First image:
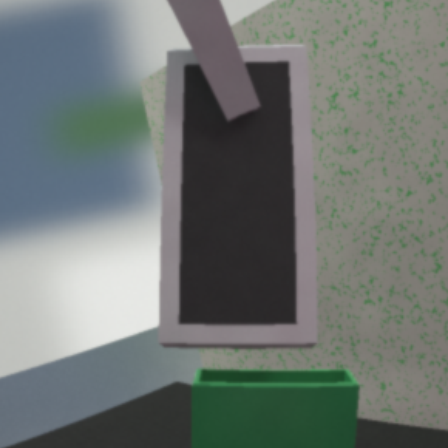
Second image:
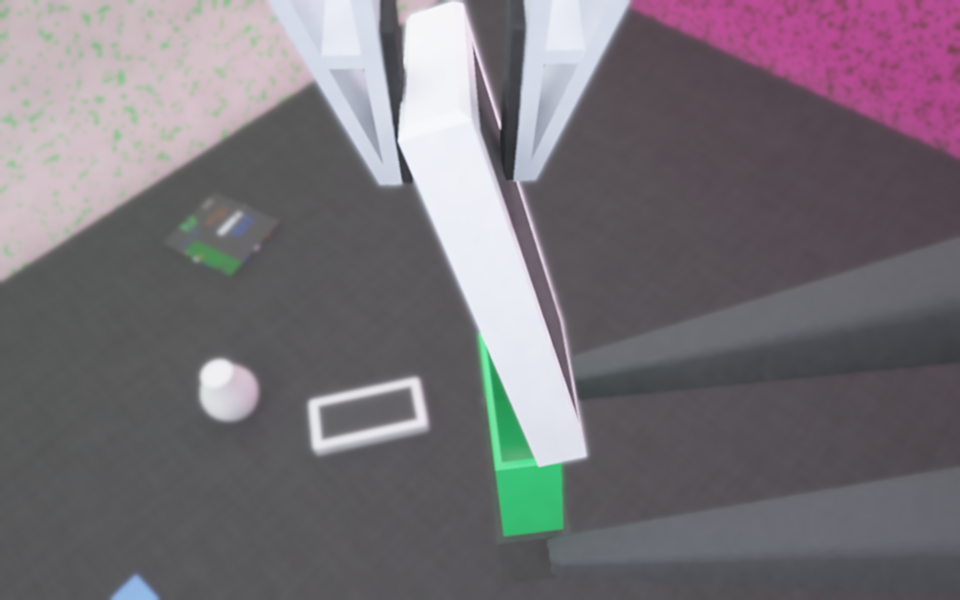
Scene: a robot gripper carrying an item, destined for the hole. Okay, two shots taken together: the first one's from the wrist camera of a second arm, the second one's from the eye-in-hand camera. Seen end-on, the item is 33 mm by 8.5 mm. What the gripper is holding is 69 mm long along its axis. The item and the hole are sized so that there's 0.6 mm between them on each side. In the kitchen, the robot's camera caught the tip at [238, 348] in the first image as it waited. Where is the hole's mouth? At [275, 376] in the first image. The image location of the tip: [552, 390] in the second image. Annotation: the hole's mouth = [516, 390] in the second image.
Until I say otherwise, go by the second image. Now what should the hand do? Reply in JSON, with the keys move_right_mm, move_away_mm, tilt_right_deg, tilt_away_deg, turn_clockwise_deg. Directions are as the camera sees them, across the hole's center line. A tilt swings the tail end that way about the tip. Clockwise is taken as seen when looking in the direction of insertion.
{"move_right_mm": -7.1, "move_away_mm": 7.9, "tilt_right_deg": 12, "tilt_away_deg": 2, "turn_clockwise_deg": -3}

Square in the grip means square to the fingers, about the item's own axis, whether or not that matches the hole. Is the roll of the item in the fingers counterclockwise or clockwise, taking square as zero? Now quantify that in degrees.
0°

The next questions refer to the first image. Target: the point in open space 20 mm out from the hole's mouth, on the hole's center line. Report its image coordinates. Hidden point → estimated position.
[277, 290]

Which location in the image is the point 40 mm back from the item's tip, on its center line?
[238, 167]

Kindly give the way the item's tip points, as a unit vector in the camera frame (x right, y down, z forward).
[-0.01, 0.97, -0.23]

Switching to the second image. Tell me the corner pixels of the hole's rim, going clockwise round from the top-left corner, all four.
[484, 335], [528, 329], [553, 456], [501, 462]

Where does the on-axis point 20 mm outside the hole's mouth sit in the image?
[510, 319]

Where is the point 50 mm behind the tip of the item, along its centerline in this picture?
[476, 178]

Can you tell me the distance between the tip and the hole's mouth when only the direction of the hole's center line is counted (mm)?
8.4 mm

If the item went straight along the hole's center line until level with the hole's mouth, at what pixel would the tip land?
[553, 419]

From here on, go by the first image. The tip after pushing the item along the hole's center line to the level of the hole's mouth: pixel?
[237, 385]
